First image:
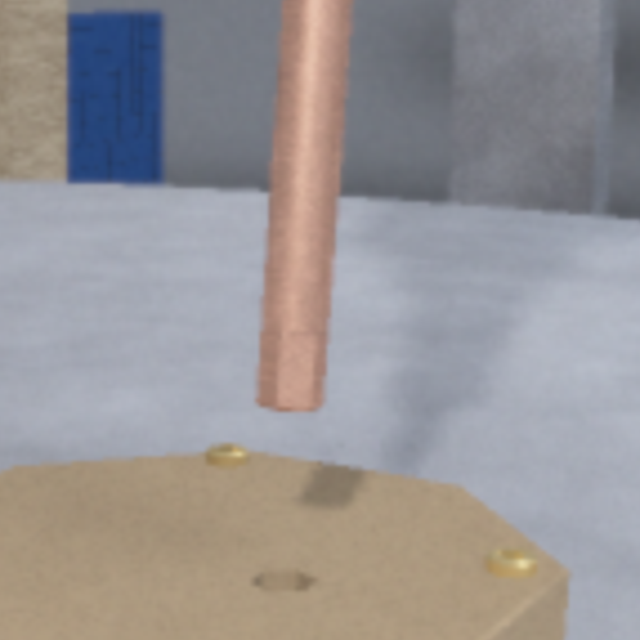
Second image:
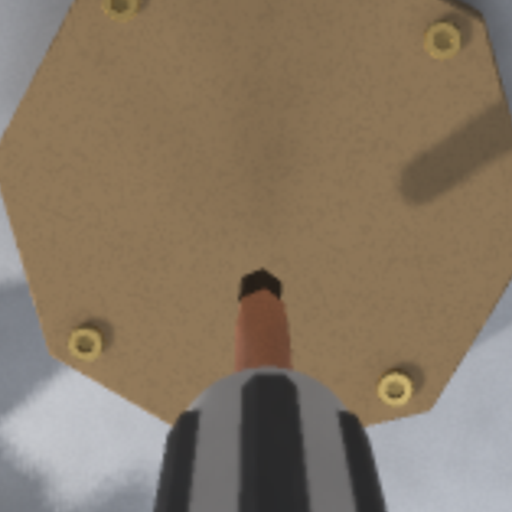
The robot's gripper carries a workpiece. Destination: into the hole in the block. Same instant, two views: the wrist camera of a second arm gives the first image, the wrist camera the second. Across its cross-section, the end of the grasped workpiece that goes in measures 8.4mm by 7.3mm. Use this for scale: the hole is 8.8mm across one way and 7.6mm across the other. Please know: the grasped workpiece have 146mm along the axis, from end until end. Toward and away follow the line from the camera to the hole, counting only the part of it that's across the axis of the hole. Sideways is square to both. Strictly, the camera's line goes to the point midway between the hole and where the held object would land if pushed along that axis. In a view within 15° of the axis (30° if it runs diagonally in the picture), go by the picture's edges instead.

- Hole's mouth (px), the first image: [283, 580]
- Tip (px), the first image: [289, 408]
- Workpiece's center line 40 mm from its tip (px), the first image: [311, 85]
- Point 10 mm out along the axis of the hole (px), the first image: [284, 505]
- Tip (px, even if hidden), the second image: [261, 312]
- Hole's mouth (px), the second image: [260, 291]
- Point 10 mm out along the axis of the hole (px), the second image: [254, 305]
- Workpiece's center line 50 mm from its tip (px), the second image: [264, 393]
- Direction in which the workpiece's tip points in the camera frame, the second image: [0.13, -0.03, 0.99]
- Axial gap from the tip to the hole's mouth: 22 mm
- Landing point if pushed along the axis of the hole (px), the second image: [274, 281]
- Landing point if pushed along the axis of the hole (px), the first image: [287, 572]

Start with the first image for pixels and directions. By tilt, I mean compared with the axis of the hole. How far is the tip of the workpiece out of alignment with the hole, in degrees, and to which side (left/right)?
3 degrees, left

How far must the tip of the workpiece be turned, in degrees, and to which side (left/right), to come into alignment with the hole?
3 degrees, right

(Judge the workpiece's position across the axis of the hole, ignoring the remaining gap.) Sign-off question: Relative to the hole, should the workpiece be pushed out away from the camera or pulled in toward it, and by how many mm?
In toward the camera, 3 mm

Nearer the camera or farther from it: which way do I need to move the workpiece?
Nearer the camera.

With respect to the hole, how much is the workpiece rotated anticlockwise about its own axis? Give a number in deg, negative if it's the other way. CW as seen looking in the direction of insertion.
-1

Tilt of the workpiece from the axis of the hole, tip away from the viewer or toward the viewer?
Toward

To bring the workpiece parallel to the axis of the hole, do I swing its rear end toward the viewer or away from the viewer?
Toward

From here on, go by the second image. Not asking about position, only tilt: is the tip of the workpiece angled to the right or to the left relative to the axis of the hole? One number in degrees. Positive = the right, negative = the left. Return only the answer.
-5

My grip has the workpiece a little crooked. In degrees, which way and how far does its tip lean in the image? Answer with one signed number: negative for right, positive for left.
5°

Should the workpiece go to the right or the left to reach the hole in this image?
The left

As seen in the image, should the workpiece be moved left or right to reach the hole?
Left
